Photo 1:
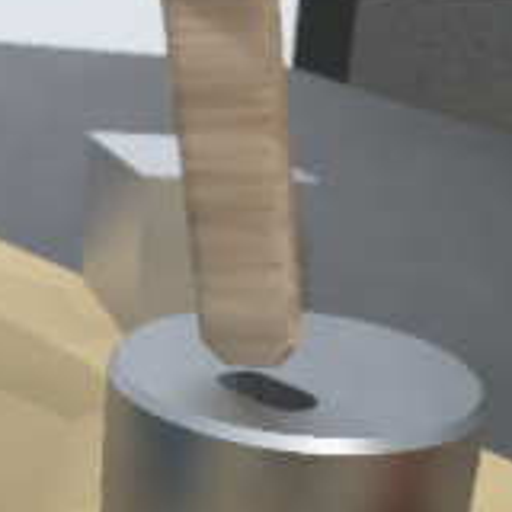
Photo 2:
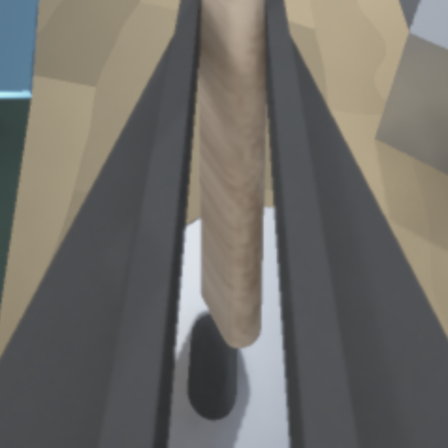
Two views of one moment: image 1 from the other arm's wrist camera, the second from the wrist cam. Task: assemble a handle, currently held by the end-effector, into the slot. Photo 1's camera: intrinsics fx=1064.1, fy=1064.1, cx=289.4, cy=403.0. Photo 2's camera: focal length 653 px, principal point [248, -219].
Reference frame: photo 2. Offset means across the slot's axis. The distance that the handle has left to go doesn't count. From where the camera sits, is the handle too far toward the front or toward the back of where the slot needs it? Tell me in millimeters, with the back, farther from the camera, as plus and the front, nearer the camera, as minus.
+6.3 mm
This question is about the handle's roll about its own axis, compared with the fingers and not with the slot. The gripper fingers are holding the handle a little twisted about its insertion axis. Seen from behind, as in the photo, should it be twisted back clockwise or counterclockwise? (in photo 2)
Clockwise
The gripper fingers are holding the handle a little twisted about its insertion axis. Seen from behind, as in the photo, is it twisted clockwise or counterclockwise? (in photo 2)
Counterclockwise
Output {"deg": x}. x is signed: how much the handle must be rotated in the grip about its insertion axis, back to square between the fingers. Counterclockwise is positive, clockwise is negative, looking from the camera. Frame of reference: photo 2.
{"deg": -29.7}
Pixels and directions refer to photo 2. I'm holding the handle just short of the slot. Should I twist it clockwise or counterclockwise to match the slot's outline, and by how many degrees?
Clockwise, 29.9 degrees.
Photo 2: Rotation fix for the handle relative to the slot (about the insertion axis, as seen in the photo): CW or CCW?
CW
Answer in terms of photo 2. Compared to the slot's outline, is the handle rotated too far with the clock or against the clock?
against
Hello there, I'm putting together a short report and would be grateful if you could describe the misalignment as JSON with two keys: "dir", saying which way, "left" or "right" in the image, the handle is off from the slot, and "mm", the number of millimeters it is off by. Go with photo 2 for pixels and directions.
{"dir": "right", "mm": 1.1}
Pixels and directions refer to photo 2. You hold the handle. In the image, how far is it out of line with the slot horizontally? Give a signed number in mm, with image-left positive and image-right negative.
-1.1 mm
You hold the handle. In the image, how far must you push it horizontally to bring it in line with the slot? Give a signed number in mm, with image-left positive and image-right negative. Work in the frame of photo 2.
+1.1 mm
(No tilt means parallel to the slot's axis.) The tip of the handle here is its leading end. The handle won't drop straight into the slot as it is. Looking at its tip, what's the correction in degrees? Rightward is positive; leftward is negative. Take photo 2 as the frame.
-11.7°
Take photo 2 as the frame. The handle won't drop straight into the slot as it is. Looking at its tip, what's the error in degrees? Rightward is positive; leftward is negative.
+11.7°
